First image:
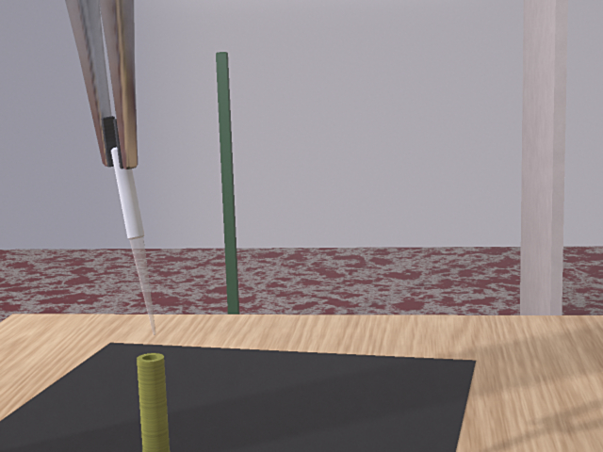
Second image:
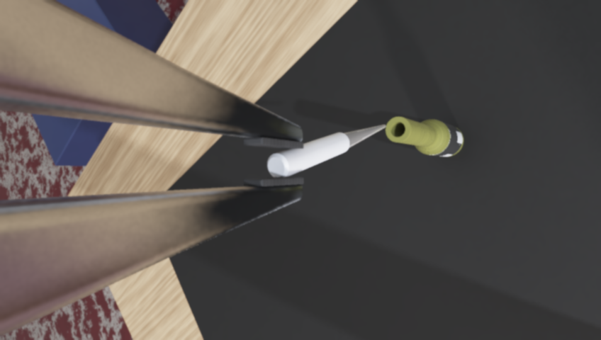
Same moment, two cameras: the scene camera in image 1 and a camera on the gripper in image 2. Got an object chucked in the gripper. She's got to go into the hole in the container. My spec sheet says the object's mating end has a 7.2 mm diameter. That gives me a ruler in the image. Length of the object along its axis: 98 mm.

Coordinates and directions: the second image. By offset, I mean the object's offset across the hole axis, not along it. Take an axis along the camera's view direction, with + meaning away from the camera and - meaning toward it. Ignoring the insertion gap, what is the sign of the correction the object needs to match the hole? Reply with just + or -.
-
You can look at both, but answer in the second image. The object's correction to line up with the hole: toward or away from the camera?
Toward
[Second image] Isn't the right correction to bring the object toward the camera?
Yes
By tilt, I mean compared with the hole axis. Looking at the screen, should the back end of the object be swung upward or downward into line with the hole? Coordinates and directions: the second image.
upward
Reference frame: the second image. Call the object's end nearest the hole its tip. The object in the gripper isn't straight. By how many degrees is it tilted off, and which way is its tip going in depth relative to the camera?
4°, tip away from the camera
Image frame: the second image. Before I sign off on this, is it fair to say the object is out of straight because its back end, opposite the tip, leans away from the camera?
No
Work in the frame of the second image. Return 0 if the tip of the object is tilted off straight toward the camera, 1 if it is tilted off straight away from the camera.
1
